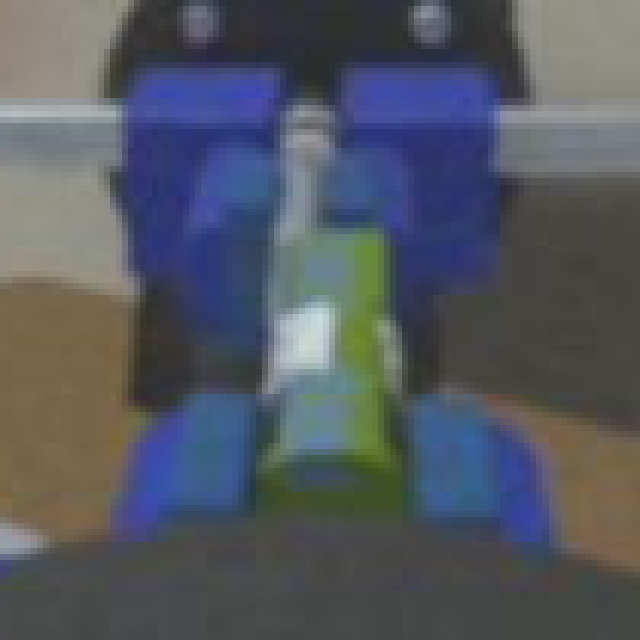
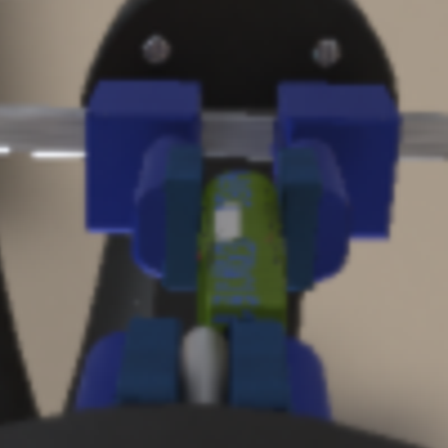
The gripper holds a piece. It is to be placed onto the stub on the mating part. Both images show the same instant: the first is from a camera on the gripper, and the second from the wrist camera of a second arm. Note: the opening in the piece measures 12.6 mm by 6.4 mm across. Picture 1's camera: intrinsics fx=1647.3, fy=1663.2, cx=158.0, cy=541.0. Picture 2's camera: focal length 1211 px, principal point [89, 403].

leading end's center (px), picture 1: [337, 300]
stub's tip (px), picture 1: [293, 291]
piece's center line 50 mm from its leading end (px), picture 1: [330, 500]
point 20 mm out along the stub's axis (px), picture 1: [286, 357]
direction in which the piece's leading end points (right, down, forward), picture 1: [0.11, -0.46, 0.88]
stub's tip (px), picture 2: [203, 371]
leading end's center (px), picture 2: [243, 365]
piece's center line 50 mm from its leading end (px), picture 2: [239, 235]
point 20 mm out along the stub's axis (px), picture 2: [206, 310]
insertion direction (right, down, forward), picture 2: [-0.10, 0.44, -0.89]
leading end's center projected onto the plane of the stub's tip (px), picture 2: [243, 370]
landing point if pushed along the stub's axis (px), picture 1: [337, 296]
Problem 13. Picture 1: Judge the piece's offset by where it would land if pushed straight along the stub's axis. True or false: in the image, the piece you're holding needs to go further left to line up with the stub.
True
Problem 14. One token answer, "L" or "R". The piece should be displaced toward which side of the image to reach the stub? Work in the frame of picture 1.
L
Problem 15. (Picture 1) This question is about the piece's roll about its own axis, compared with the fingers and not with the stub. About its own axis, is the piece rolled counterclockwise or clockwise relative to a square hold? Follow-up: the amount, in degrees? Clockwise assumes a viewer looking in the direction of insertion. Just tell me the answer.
0 deg
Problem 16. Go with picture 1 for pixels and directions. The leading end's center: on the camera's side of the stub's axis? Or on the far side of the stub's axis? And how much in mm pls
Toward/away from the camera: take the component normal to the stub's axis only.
0 mm
